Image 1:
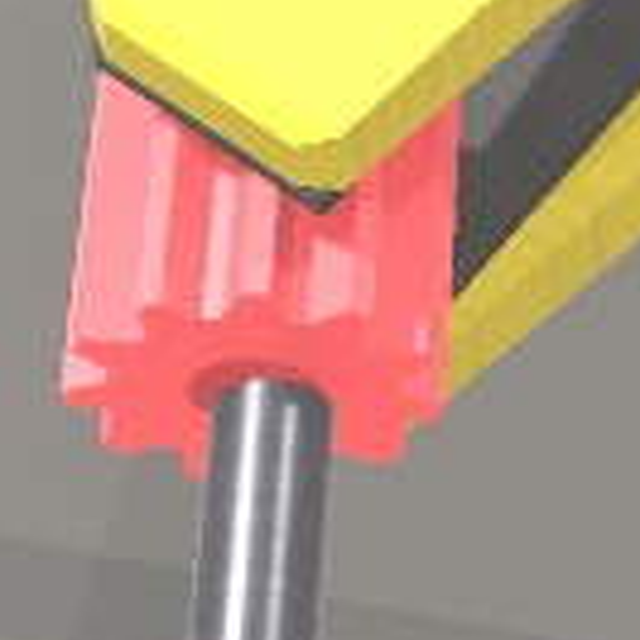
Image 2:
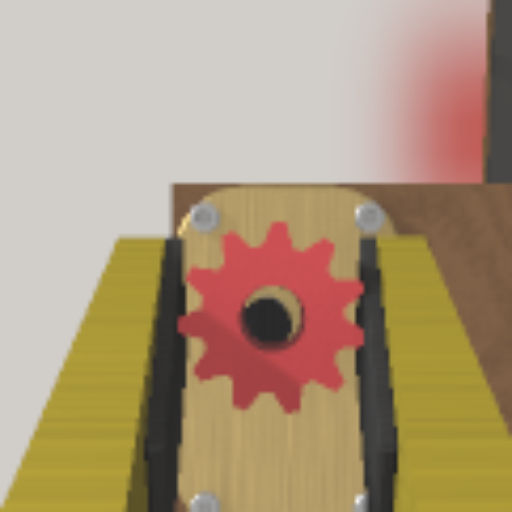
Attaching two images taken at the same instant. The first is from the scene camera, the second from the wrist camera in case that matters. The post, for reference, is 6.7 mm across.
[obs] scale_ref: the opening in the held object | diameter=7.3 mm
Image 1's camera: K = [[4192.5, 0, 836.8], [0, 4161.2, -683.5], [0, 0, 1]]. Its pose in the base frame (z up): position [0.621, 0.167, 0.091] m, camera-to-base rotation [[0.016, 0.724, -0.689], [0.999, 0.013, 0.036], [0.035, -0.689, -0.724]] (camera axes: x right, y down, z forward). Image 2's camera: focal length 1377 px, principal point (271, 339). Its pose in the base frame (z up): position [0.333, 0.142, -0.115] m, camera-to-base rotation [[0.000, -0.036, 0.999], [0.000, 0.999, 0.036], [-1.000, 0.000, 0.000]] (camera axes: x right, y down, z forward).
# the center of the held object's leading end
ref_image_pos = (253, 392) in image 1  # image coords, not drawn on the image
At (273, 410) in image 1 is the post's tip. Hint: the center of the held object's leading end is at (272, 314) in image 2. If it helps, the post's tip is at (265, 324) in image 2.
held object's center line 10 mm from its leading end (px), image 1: (267, 232)
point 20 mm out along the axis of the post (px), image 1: (300, 96)
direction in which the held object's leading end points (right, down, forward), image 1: [0.02, 0.72, -0.69]
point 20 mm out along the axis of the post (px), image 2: (264, 329)
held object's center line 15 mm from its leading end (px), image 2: (272, 317)
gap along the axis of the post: 2 mm
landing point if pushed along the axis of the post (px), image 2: (272, 314)
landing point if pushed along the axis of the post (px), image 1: (250, 418)
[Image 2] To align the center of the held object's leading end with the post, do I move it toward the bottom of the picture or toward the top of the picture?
down
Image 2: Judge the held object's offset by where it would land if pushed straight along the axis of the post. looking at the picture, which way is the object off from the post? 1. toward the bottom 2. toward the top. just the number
2
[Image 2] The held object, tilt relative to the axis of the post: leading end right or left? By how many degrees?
0°
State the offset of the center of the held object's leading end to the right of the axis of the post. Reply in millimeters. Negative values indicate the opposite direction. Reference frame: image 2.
1
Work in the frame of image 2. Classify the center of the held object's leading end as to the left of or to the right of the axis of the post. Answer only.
right
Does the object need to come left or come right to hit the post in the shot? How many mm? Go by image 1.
Right, 1 mm
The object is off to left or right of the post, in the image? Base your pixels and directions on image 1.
Left
